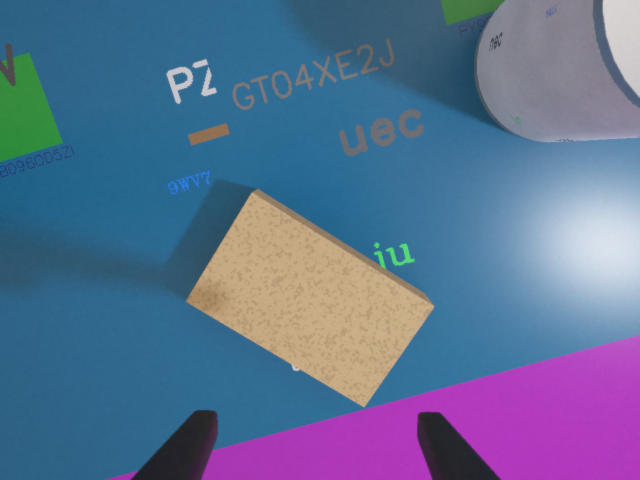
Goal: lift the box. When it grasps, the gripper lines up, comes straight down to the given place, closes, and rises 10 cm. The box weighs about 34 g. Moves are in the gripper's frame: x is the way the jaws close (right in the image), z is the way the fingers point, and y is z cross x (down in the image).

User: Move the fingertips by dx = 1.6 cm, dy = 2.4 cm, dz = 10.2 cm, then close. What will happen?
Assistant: It slips out as the fingers close.

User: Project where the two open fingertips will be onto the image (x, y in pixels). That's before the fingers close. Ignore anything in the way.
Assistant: (289, 361) and (407, 362)

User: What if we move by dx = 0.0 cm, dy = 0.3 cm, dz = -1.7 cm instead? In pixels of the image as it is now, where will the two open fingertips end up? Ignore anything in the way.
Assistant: (205, 467) and (428, 468)

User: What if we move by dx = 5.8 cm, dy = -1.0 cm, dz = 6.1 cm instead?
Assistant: (382, 326) and (525, 327)
